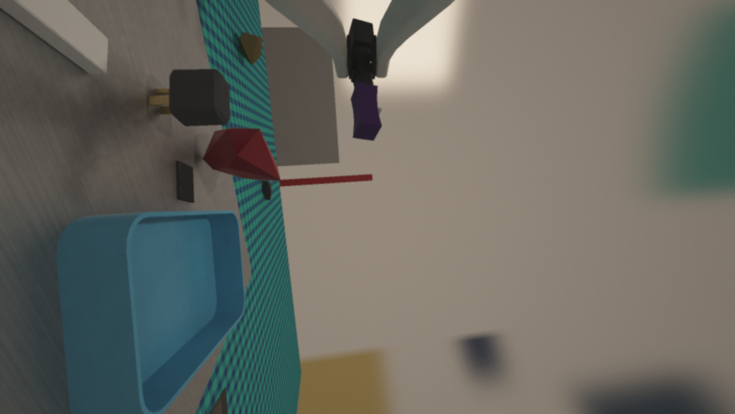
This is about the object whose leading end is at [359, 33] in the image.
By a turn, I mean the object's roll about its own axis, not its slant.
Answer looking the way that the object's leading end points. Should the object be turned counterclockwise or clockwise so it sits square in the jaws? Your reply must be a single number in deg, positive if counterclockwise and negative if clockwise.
17.7
